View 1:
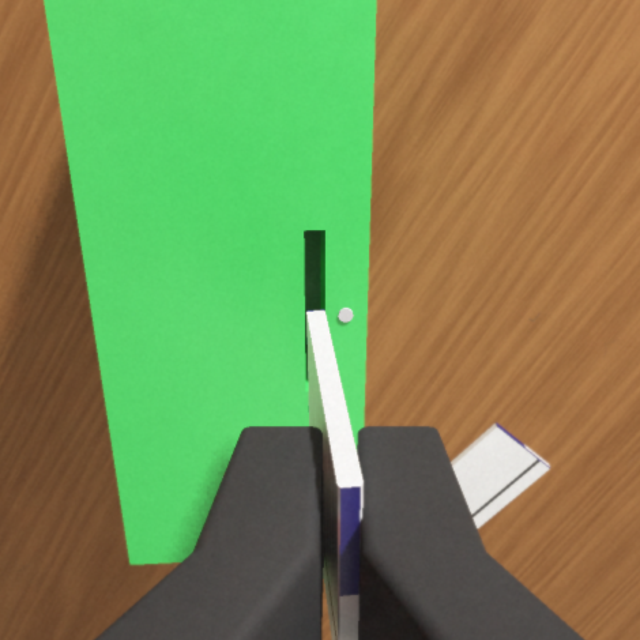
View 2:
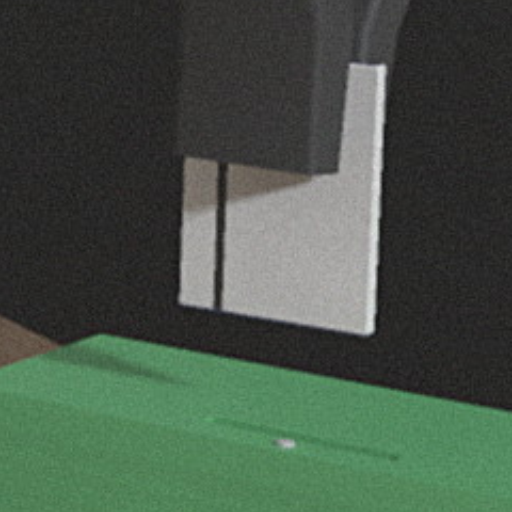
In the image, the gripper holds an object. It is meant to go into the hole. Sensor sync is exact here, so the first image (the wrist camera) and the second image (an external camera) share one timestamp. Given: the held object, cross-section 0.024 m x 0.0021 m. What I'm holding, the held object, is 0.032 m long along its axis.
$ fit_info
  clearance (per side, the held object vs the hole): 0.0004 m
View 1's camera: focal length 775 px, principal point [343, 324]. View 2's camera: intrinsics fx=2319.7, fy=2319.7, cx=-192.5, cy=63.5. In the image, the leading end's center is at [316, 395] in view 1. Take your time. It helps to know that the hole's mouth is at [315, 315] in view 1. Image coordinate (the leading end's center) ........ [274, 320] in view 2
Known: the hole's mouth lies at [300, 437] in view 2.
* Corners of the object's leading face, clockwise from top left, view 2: [180, 306], [188, 303], [372, 334], [365, 338]
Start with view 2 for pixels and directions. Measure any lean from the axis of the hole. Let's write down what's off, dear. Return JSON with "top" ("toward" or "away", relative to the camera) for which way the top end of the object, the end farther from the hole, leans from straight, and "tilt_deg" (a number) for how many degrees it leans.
{"top": "toward", "tilt_deg": 2}
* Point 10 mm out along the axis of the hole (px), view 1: [318, 350]
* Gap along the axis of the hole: 13.5 mm
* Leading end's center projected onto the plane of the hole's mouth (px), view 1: [311, 343]
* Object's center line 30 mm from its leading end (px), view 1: [346, 574]
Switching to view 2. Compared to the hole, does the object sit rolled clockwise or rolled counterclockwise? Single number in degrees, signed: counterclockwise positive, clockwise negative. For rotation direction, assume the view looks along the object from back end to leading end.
0
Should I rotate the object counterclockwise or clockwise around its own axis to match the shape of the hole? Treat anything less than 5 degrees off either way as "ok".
ok
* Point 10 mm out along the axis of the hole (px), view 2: [305, 355]
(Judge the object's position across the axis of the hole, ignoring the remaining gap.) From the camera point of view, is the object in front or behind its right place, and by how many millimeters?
Behind, 2.2 mm
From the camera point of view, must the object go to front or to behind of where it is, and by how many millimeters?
To front, 2.2 mm
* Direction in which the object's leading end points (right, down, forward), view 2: [-0.01, 0.99, 0.15]
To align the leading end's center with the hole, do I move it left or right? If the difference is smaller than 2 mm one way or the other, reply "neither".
Right
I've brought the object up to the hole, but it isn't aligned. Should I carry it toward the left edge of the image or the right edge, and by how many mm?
The right edge, 3.9 mm
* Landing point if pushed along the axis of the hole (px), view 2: [267, 429]
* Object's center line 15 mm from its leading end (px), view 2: [279, 197]
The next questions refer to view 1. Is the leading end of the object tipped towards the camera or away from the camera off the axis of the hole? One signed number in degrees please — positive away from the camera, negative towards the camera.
0
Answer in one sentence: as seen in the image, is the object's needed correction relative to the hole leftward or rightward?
Its needed correction is rightward.
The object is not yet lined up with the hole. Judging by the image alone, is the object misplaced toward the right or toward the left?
Toward the left
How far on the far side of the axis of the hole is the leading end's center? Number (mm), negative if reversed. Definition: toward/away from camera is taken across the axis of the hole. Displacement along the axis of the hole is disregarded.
+4.4
